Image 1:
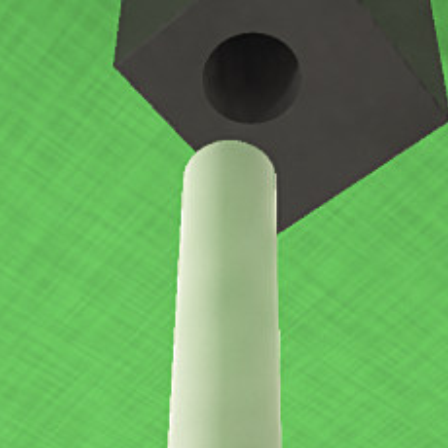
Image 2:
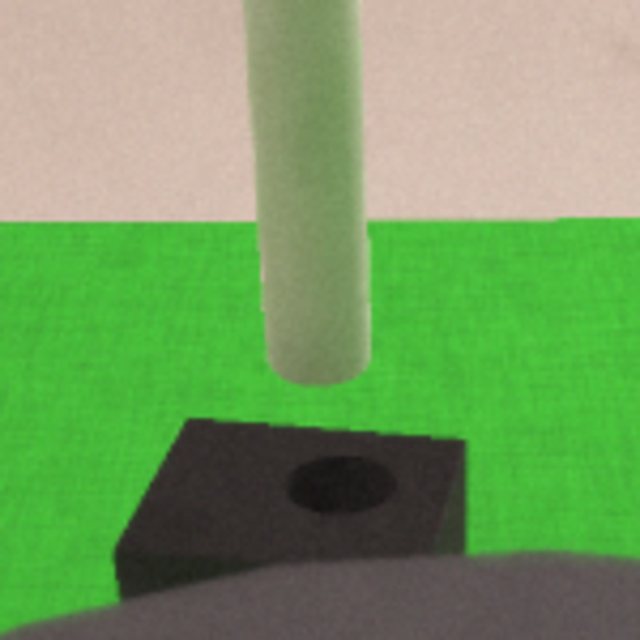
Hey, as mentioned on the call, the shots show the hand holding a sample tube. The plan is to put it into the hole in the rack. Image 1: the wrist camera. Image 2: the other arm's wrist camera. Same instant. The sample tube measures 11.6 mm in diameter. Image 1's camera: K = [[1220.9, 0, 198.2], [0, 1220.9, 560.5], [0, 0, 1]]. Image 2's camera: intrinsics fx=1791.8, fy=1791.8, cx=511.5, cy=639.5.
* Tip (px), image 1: (229, 176)
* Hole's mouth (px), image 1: (251, 79)
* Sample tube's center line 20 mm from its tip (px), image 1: (227, 279)
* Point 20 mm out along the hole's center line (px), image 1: (251, 172)
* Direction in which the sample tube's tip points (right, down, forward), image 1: [0.03, -0.79, 0.61]
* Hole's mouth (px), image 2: (340, 484)
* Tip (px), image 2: (319, 363)
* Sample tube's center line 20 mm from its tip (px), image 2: (310, 192)
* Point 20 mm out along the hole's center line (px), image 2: (333, 321)
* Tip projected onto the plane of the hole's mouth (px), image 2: (324, 454)
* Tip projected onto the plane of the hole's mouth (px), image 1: (230, 124)
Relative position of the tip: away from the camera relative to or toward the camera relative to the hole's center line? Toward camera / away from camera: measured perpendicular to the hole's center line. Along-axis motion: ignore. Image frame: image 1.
Away
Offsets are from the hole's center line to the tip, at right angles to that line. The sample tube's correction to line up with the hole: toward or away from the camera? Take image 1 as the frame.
Toward
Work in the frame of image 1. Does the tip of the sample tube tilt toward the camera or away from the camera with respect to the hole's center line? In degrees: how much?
0 deg
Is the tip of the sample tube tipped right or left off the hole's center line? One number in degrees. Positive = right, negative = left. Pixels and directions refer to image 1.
0
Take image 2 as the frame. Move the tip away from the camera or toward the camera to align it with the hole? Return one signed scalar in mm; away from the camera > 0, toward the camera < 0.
-7
